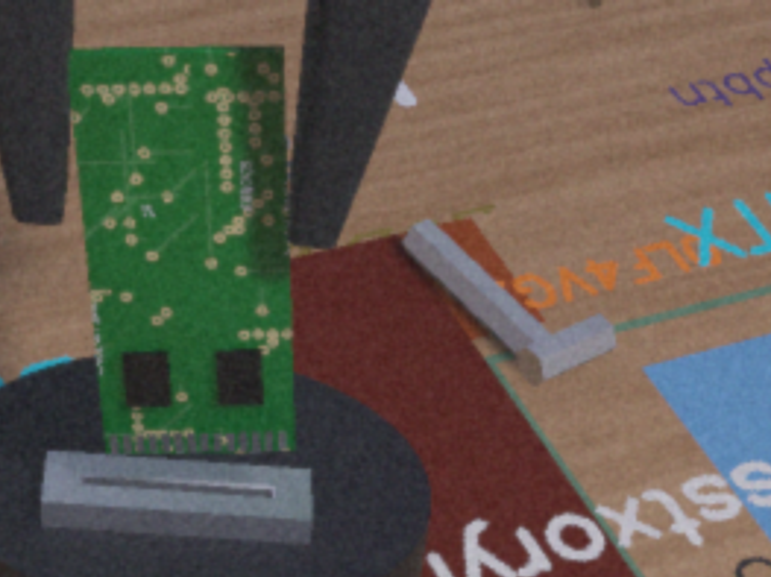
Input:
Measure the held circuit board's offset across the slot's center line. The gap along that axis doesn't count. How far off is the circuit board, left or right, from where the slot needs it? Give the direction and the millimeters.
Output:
3.1 mm right
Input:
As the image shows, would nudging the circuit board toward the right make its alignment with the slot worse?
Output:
Yes
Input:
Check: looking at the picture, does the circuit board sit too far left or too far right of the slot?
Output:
Too far right
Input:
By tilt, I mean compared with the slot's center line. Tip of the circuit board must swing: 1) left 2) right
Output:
1
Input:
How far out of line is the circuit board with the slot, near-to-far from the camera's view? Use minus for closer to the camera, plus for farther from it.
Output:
-5.2 mm
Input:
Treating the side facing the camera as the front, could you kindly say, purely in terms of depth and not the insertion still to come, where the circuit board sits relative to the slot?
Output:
In front of it
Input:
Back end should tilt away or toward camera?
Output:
away
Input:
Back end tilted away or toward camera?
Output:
toward
